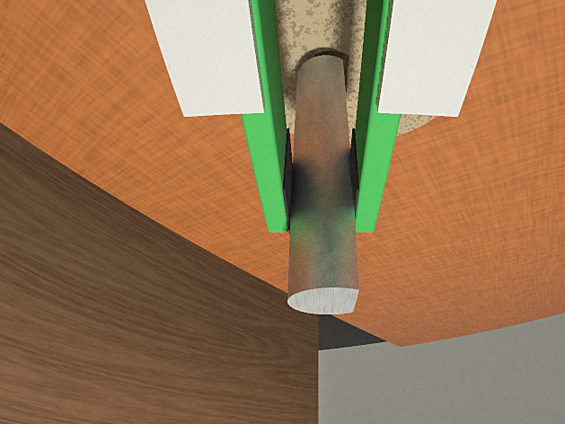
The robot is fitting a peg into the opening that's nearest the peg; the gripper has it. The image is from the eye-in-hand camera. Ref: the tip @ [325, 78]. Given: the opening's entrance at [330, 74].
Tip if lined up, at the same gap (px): [331, 84]
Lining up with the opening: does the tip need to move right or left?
Right
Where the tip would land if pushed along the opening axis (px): [325, 68]
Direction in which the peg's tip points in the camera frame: [-0.01, -0.86, 0.51]
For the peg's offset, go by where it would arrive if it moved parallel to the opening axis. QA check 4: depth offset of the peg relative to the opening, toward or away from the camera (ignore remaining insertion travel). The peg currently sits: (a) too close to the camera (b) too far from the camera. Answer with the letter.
a
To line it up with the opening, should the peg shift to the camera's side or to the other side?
the other side
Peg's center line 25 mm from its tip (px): [326, 117]
